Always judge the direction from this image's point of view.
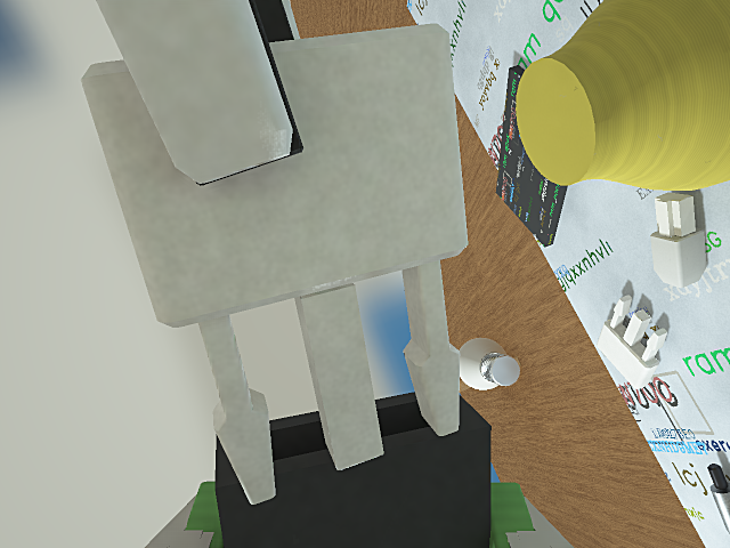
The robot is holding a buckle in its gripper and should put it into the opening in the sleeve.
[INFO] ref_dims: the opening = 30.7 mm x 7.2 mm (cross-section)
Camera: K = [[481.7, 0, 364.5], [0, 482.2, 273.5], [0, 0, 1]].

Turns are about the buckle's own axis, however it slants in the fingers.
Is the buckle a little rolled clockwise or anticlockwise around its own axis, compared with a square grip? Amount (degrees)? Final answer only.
anticlockwise, 22.6 deg
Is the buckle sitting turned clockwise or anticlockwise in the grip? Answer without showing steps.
anticlockwise
